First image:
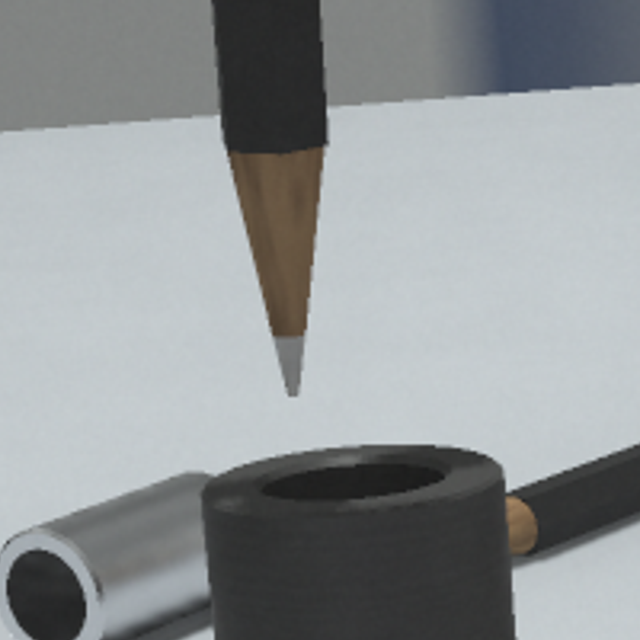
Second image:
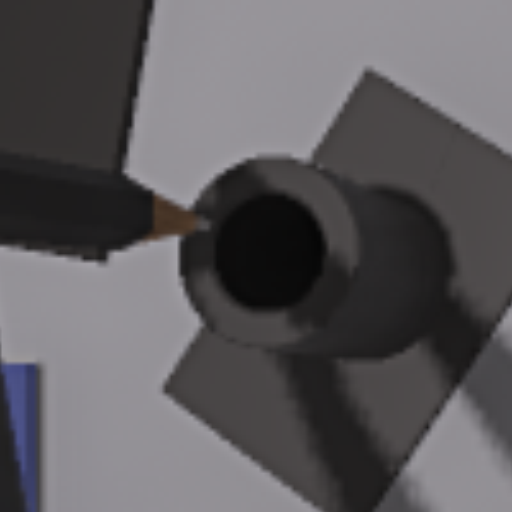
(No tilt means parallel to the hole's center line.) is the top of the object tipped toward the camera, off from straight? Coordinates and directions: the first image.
yes

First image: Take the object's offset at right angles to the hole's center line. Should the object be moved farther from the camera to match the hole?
Yes

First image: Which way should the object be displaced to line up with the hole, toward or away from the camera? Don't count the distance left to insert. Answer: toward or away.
away

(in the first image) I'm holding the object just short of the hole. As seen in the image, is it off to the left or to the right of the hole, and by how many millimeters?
To the left, 4 mm

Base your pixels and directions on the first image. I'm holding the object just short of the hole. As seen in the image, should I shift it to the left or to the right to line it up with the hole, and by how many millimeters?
To the right, 4 mm

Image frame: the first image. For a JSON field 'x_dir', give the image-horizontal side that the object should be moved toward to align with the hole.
right
